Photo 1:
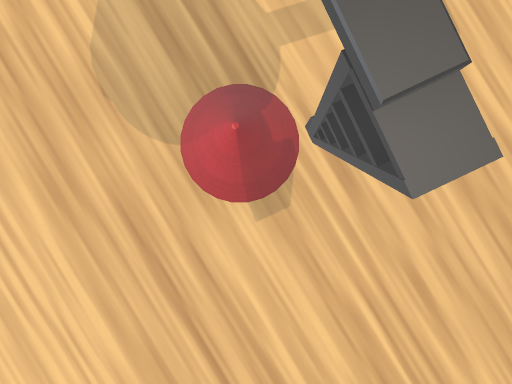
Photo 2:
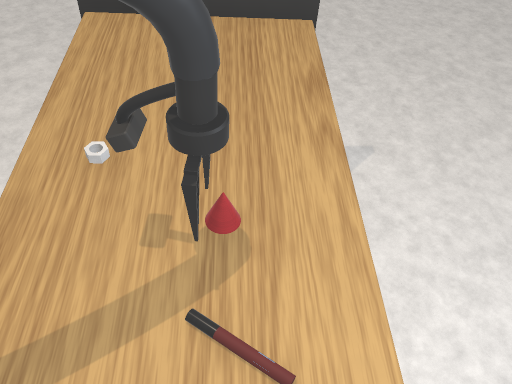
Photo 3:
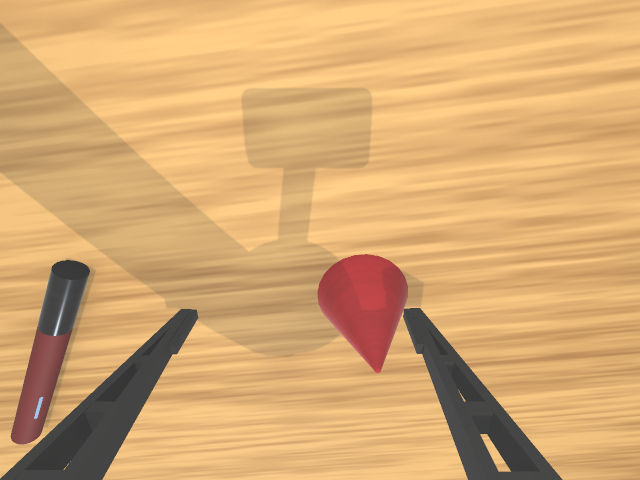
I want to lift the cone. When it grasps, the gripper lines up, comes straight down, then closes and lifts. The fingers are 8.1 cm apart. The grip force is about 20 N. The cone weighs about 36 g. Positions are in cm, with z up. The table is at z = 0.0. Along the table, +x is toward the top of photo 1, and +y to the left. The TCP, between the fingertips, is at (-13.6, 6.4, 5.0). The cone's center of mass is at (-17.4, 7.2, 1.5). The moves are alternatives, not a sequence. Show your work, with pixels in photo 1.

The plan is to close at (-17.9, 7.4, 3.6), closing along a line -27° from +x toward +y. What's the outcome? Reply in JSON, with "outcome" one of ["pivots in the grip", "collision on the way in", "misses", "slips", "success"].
Open fingertips: (183, 246) and (282, 50)
Their height above the table: 3.6 cm
Way in: clear.
The fingers overlap it by 2.1 cm from their tips.
Width at the pads: 1.9 cm
Once gripped, the pads press on it about 25° from head-on.
Weight: about 36 g
Center of mass: (238, 139), 0.1 cm horizontally from the middle of where it's gripped
The pads can hold that.
Answer: {"outcome": "success"}

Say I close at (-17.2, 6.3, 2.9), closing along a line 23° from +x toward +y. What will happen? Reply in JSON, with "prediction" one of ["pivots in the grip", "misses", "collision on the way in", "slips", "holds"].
Open fingertips: (221, 32) and (304, 228)
Their height above the table: 2.9 cm
Way in: clear.
The fingers overlap it by 1.3 cm from their tips.
They meet a corner or a slope.
That's too steep for friction to hold.
Answer: {"prediction": "slips"}

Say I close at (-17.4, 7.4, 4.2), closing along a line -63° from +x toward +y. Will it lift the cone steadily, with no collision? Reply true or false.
Open fingertips: (131, 181) and (333, 80)
Their height above the table: 4.2 cm
Way in: clear.
The fingers overlap it by 1.4 cm from their tips.
Width at the pads: 1.3 cm
Once gripped, the pads press on it about 25° from head-on.
Weight: about 36 g
Center of mass: (238, 139), 0.1 cm horizontally from the middle of where it's gripped
The pads can hold that.
Answer: true
